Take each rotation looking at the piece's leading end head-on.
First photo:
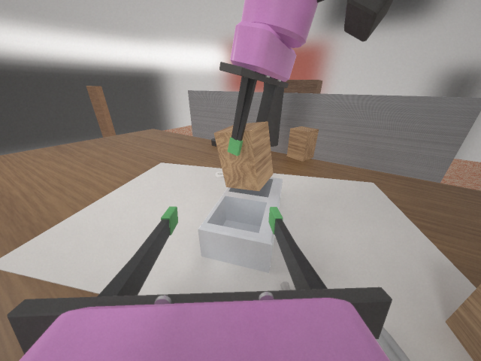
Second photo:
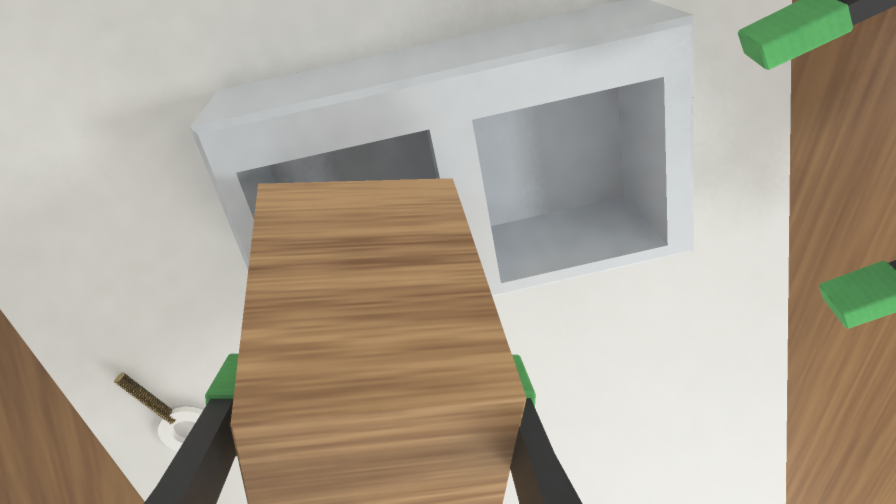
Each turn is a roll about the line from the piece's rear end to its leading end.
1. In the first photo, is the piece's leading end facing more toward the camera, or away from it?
away
